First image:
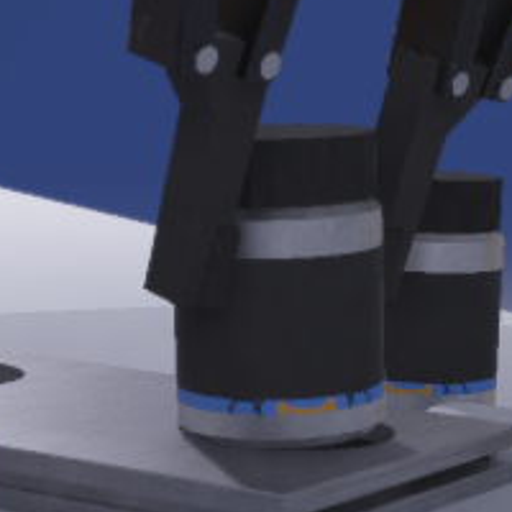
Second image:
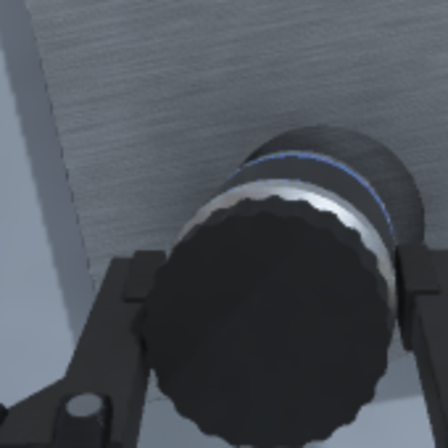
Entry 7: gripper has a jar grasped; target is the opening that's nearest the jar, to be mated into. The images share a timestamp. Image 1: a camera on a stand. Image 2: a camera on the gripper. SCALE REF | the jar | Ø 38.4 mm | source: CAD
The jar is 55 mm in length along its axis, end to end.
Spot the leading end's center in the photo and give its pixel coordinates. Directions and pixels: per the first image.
(281, 427)
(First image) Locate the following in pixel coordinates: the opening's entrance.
(287, 428)
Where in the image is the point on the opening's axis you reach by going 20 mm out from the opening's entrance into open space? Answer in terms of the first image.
(291, 323)
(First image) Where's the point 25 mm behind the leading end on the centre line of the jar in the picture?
(278, 293)
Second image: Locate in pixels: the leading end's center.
(297, 243)
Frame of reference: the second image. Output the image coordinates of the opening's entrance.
(322, 226)
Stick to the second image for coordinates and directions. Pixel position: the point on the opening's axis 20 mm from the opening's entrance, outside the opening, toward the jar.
(323, 253)
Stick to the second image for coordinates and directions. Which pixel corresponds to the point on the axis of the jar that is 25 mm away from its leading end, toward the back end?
(285, 278)
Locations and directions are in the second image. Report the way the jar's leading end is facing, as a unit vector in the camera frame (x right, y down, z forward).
[0.09, -0.18, 0.98]
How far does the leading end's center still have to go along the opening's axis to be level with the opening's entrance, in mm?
1 mm
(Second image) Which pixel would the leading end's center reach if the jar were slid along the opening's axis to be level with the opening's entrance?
(297, 242)
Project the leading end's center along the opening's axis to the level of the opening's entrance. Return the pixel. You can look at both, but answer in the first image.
(281, 434)
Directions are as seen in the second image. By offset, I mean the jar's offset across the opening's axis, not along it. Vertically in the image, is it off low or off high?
Low
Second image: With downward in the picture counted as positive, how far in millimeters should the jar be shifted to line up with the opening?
-3 mm
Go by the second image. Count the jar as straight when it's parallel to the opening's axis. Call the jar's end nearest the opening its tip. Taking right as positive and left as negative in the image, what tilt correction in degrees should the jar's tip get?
-4°
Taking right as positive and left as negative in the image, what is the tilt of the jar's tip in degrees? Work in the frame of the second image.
4°
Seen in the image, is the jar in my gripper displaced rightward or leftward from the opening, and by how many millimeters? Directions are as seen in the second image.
Leftward, 5 mm
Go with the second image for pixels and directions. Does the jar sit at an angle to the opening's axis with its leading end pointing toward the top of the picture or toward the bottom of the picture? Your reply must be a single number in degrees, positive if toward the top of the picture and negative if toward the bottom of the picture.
-1
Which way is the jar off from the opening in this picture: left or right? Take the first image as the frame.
left
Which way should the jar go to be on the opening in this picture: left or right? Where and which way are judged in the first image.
right
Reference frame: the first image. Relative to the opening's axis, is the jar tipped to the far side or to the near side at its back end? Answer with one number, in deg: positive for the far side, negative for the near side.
-2
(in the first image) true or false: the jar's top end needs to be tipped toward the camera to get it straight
false
